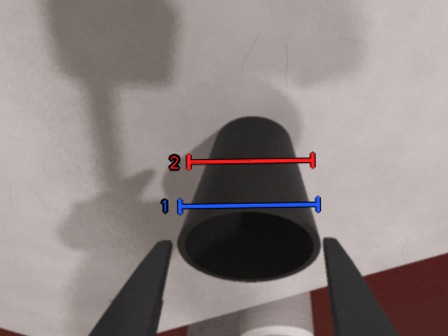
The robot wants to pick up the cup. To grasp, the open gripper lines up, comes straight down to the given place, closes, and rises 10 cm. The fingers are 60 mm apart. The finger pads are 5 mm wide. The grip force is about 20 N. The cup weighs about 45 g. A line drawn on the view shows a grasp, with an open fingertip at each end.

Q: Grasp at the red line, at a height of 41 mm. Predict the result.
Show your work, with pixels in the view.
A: Open fingertips: (188, 162) and (312, 160)
Way in: clear.
The fingers overlap it by 32 mm from their tips.
They meet a corner or a slope.
That's too steep for friction to hold.
Answer: It slips out as the fingers close.
